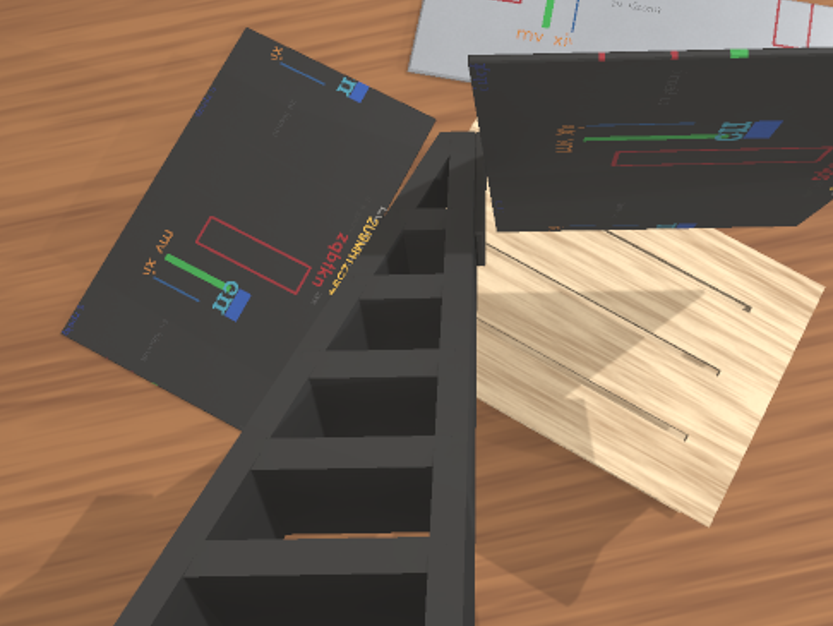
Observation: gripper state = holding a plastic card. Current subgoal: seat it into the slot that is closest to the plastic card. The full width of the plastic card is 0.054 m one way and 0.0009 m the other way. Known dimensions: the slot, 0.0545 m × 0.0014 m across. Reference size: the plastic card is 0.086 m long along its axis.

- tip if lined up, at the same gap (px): (638, 224)

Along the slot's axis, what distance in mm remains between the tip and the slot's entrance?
Unclear when looking along the axis: roughly 14 to 35 mm. A look from the side would settle it.

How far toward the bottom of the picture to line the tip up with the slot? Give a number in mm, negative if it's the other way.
-1
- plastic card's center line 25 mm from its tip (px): (664, 196)
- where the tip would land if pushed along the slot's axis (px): (634, 247)

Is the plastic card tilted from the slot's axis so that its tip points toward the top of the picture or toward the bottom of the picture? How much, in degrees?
1 degree up

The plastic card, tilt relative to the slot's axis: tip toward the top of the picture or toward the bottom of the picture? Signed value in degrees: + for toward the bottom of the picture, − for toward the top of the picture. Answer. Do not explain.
-1
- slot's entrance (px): (627, 244)
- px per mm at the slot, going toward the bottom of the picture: 4.9
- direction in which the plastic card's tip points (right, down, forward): [0.02, 0.22, 0.98]

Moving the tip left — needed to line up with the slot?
yes
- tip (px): (646, 227)
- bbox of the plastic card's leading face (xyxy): [504, 221, 788, 232]
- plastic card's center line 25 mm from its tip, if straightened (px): (665, 194)

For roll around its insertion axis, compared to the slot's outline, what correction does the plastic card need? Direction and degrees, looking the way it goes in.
Clockwise 30°

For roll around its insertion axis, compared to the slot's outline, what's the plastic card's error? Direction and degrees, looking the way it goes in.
Counterclockwise 30°
